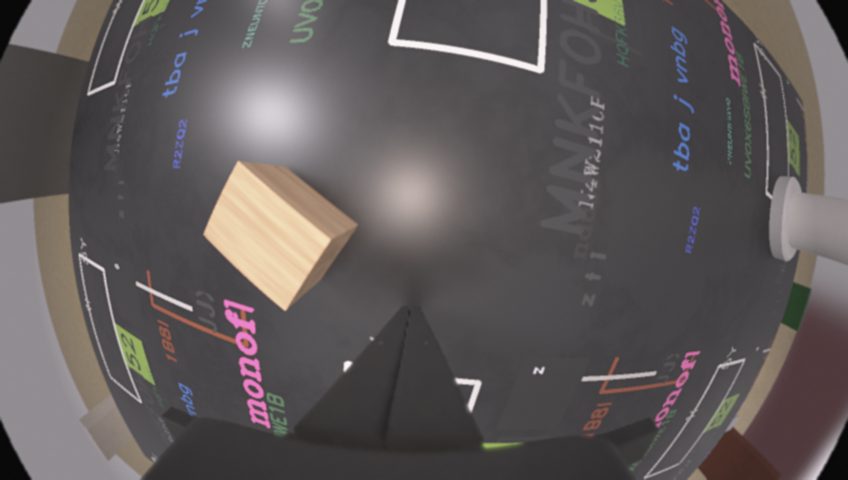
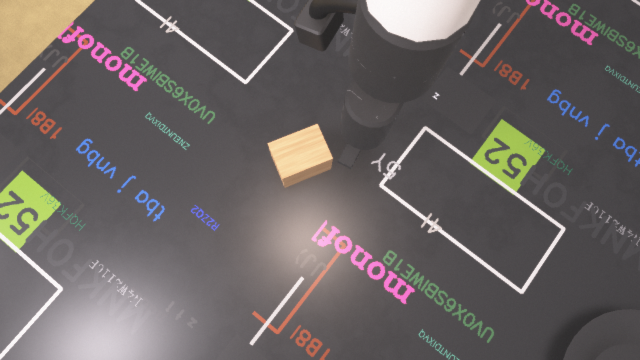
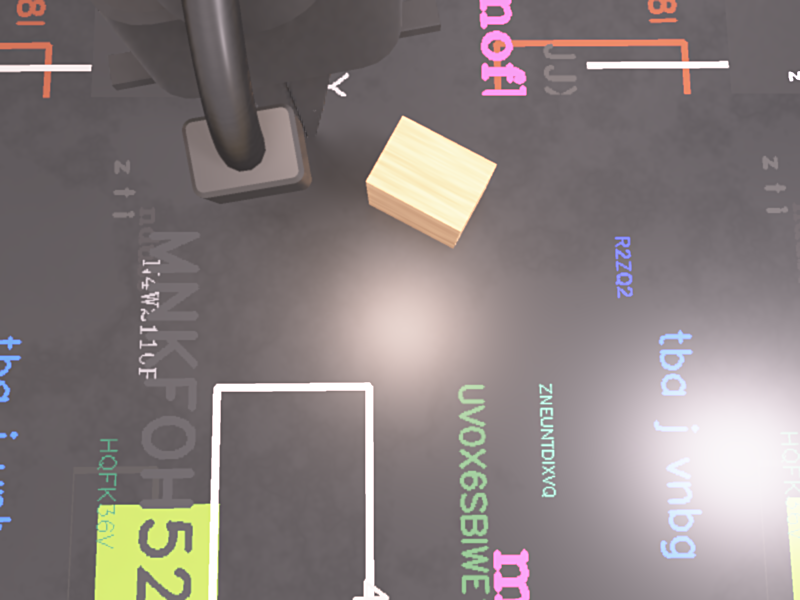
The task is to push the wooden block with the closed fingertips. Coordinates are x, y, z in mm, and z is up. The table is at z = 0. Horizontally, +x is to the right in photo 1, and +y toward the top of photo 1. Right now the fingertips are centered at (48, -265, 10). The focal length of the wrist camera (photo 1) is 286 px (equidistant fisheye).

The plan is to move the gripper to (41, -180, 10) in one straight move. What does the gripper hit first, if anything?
Nothing

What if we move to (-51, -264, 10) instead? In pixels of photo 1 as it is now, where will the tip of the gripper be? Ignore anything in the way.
(239, 301)
